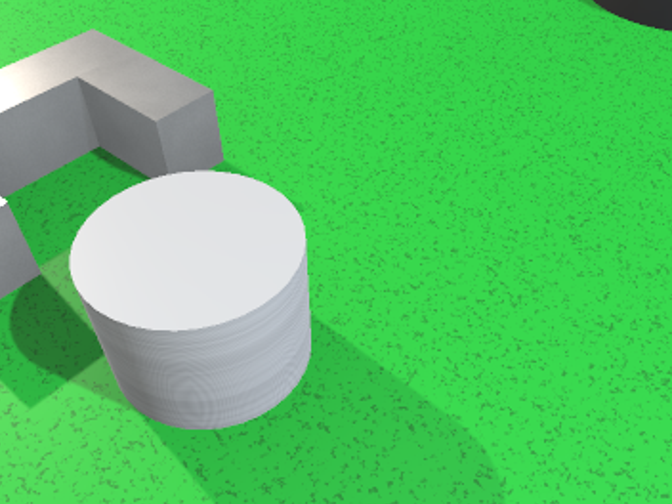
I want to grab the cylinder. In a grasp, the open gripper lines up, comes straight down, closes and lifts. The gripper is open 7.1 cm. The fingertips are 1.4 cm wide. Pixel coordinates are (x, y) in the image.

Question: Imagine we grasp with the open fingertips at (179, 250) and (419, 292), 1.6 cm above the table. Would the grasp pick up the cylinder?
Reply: No
